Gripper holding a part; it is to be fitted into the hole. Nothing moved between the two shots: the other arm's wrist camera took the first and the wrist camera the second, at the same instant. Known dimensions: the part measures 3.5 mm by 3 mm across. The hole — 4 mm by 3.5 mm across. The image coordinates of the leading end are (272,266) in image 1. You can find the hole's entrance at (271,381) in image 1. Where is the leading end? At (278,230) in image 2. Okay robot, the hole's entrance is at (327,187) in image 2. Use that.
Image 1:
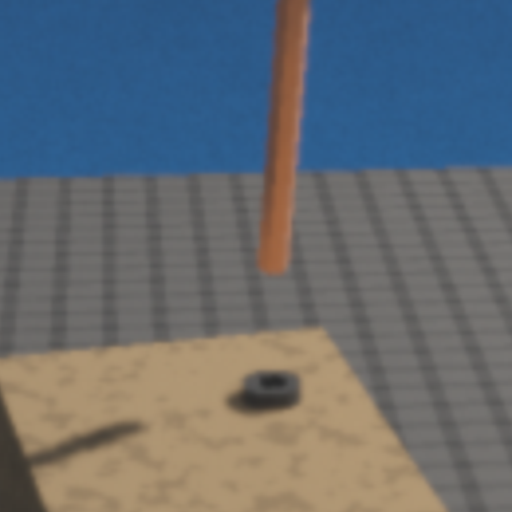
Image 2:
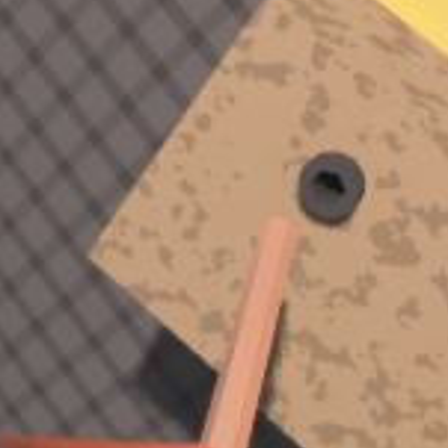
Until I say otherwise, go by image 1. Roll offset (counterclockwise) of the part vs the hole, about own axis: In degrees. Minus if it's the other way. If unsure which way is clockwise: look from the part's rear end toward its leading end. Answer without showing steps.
-3
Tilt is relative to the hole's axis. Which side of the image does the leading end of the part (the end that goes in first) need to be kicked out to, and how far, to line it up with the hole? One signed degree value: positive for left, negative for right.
-3°
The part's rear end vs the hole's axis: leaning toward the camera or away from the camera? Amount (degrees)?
Toward, 18°
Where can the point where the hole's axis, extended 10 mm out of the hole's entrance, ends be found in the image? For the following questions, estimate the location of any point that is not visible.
(272,301)
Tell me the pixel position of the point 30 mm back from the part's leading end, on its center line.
(289,46)
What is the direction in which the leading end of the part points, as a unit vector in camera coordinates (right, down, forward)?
[-0.12, 0.75, 0.65]
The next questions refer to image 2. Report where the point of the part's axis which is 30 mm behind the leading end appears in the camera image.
(224,439)
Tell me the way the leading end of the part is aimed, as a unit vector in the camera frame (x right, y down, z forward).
[0.24, -0.49, 0.84]
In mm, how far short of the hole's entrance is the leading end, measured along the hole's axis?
14 mm
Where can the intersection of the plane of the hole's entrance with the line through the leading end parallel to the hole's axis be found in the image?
(327,187)
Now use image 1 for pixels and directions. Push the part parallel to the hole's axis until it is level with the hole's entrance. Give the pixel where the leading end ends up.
(271,382)
